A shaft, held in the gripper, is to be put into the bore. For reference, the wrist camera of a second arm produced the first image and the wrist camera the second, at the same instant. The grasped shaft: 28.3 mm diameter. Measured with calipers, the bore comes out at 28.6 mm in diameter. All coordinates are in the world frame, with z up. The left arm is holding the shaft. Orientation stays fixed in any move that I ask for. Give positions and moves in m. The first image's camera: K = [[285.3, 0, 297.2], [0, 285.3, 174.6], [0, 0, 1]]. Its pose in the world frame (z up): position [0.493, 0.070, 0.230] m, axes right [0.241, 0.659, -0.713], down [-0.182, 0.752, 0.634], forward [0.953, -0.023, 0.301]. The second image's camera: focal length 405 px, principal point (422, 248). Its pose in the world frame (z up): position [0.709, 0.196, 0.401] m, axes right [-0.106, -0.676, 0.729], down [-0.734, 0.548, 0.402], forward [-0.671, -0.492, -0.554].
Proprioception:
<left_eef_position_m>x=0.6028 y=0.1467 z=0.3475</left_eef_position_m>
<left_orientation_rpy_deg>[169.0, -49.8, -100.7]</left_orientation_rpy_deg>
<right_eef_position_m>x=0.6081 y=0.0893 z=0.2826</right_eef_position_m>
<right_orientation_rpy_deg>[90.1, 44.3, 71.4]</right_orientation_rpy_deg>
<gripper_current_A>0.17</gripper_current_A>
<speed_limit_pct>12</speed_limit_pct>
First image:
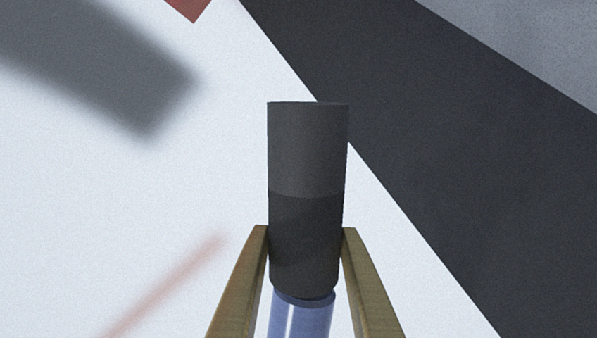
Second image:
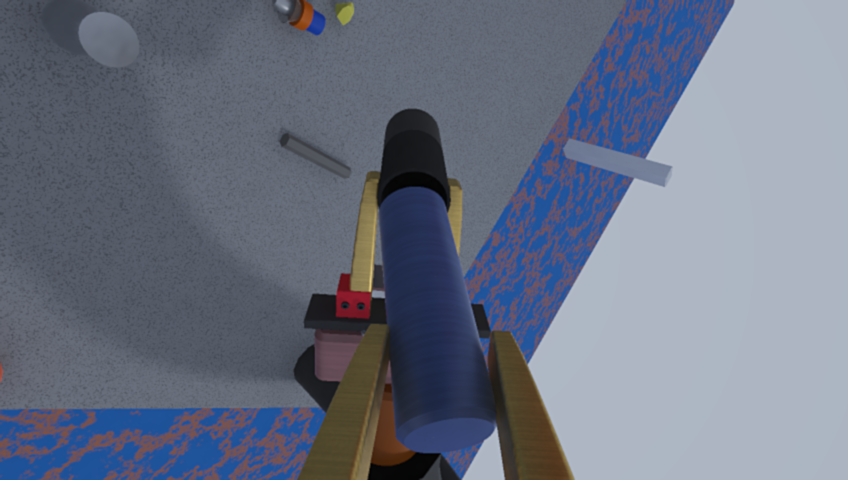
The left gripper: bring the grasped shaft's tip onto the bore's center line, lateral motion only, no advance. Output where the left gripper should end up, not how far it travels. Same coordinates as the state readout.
x=0.6044 y=0.1457 z=0.3483

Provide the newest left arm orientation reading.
[169.0, -49.8, -100.7]
